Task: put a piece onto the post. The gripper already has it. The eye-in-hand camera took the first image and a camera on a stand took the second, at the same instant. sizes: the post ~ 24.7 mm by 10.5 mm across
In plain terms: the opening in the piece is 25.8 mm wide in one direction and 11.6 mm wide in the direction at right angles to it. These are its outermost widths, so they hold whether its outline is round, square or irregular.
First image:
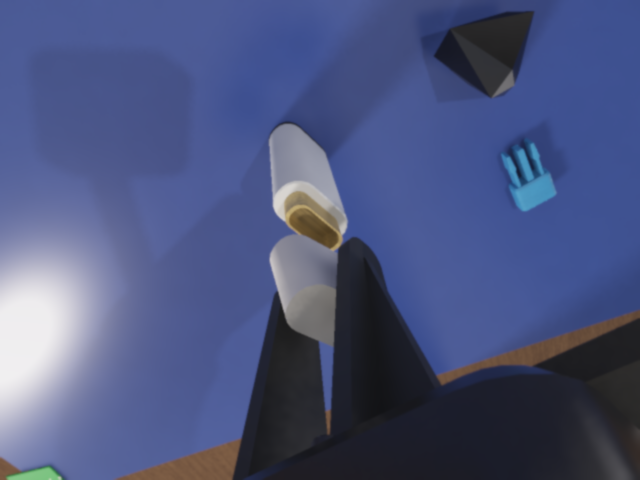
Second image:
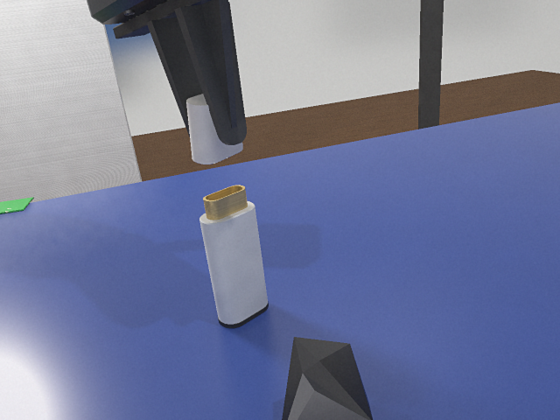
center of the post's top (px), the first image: [314, 229]
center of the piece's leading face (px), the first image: [312, 265]
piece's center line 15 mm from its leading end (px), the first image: [323, 290]
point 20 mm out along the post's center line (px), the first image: [321, 261]
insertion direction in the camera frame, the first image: [-0.12, -0.55, 0.83]
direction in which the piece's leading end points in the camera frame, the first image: [-0.23, -0.44, 0.87]
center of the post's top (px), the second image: [224, 192]
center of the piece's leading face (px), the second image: [218, 153]
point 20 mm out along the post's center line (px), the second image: [218, 156]
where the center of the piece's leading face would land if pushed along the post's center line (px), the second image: [224, 191]
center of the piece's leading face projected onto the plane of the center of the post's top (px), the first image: [306, 231]
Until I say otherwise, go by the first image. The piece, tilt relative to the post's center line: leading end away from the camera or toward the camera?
away
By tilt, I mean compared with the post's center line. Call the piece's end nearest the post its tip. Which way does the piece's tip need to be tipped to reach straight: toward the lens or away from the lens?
Toward the lens, by 5°.
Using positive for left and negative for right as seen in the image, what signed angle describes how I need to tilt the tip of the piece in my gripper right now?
-8°
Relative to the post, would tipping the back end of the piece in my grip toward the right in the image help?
No
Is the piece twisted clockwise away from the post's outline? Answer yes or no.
No
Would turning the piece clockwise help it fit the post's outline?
Yes.
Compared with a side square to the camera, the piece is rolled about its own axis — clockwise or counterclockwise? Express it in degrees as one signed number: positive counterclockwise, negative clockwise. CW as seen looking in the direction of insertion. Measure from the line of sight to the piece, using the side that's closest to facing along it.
34
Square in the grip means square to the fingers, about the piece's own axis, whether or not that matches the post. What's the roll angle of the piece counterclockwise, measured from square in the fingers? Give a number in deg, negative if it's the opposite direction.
9
